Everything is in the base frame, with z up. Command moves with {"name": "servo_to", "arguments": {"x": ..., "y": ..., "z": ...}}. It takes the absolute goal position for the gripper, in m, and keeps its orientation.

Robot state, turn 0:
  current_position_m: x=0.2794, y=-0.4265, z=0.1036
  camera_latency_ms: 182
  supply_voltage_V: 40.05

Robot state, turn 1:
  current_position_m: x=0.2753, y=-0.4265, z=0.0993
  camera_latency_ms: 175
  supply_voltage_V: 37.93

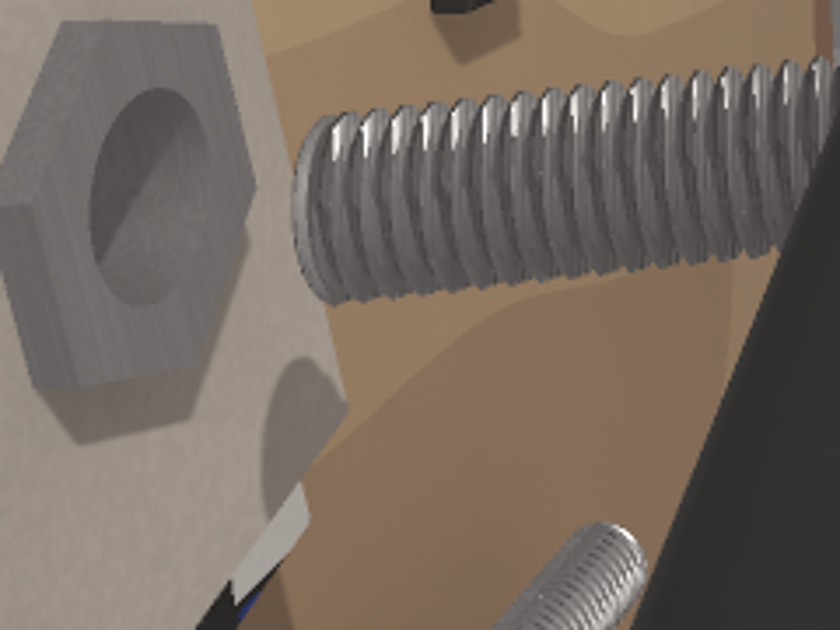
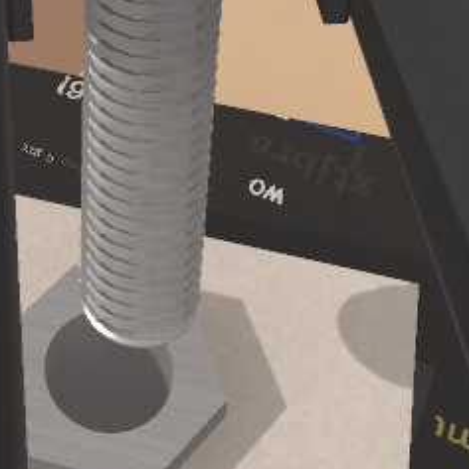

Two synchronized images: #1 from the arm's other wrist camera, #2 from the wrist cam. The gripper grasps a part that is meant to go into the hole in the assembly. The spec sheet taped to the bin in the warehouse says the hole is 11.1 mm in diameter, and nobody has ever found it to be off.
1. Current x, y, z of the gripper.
x=0.2753, y=-0.4265, z=0.0993
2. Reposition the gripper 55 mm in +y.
{"name": "servo_to", "arguments": {"x": 0.2753, "y": -0.3715, "z": 0.0993}}
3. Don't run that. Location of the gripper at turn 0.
x=0.2794, y=-0.4265, z=0.1036
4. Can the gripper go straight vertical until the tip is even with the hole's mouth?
{"name": "servo_to", "arguments": {"x": 0.2753, "y": -0.4265, "z": 0.0906}}
